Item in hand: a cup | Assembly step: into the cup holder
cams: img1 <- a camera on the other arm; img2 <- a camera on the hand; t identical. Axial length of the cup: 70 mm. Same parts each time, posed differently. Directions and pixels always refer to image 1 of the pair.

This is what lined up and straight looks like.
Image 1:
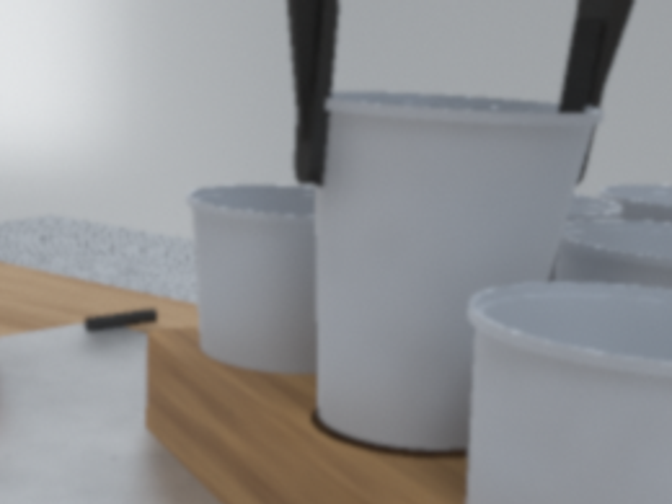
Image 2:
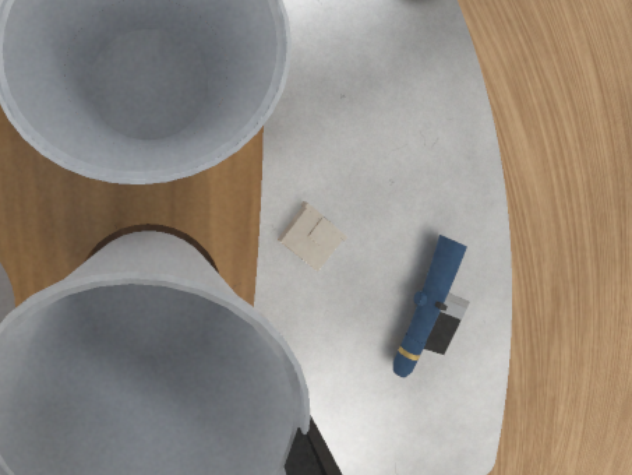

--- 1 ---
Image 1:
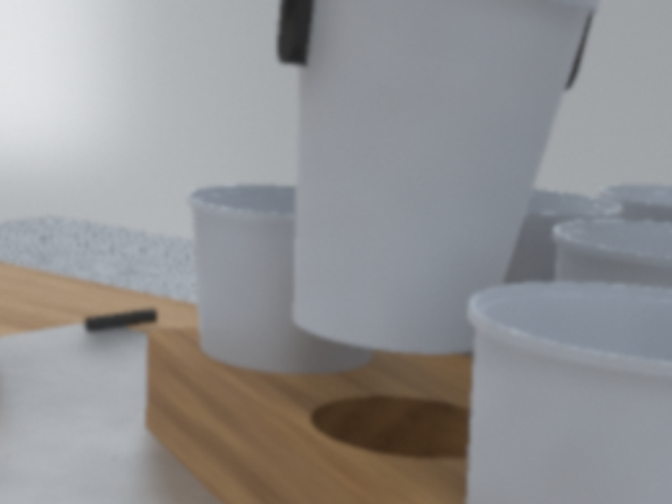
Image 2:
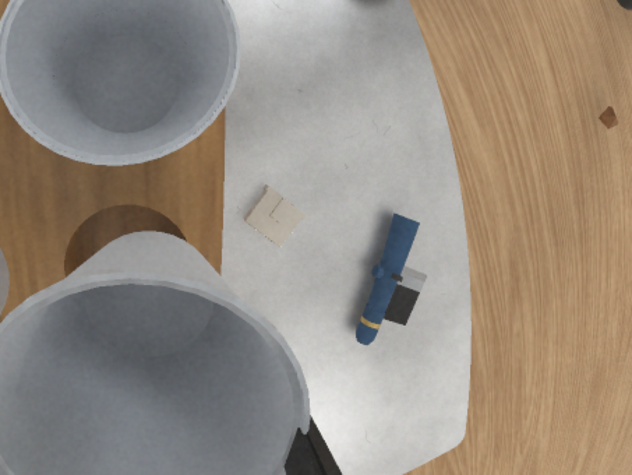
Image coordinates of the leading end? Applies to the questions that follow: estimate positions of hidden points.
(387, 328)

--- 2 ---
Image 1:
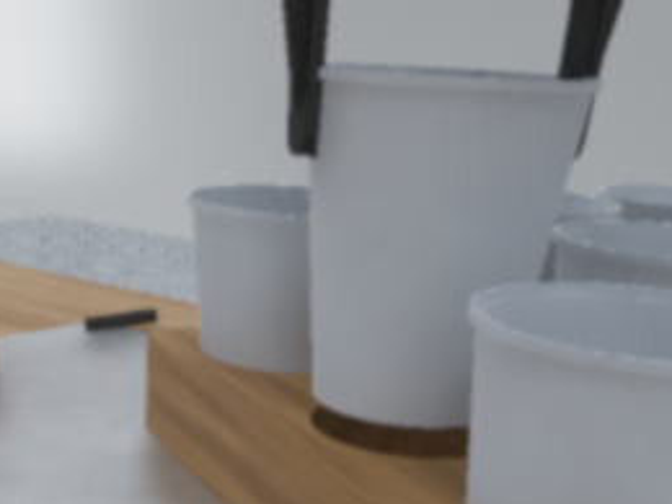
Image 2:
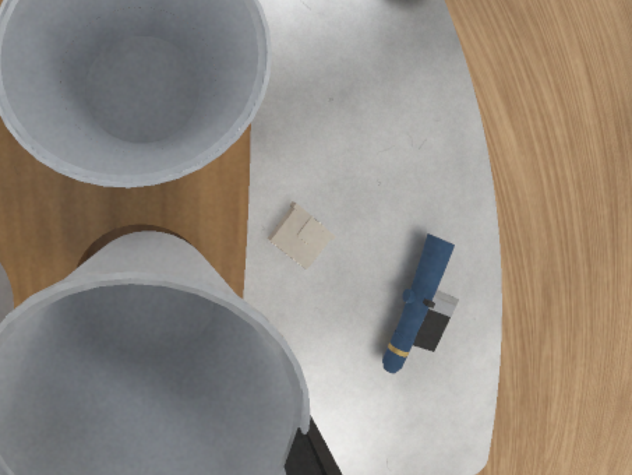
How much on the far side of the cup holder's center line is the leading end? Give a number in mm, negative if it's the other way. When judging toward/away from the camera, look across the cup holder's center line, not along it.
-2.4
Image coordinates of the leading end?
(405, 397)

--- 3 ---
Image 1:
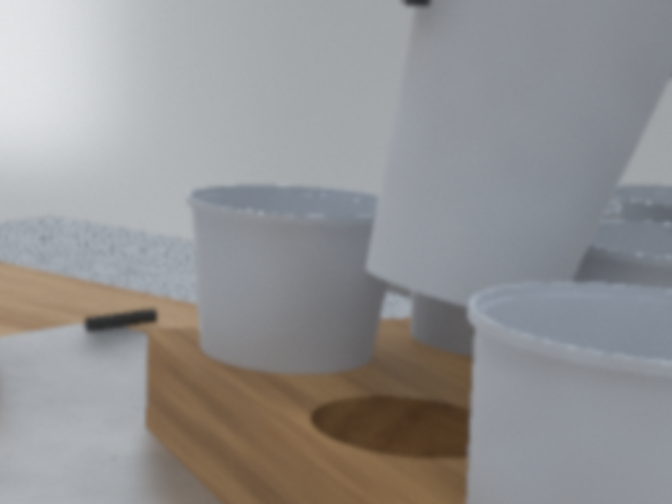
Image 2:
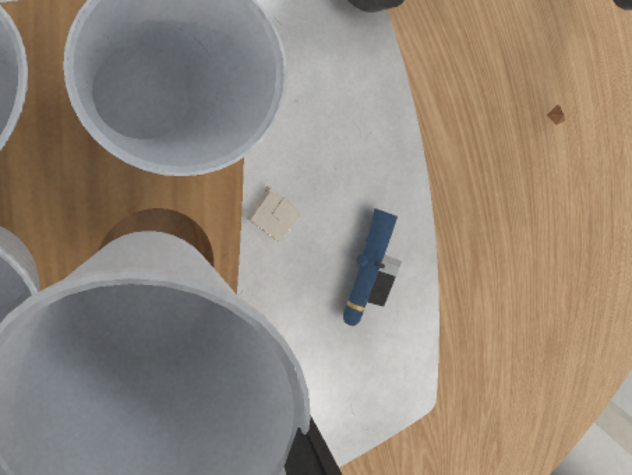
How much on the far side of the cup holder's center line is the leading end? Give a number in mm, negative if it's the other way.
4.1
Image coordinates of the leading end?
(458, 293)

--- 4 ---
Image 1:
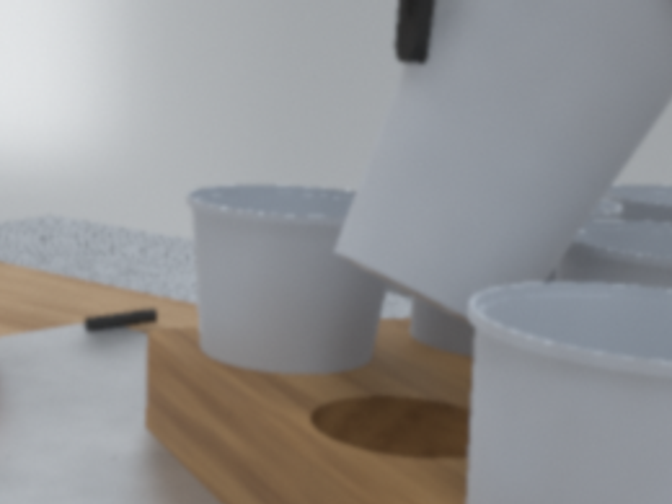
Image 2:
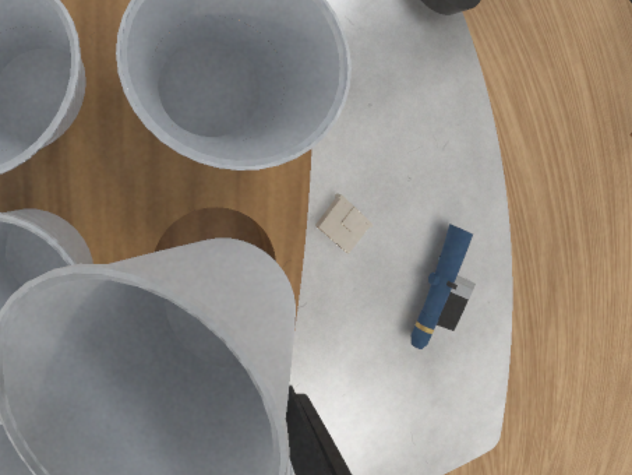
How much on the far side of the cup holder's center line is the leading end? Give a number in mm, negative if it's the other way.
2.3
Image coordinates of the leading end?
(418, 295)
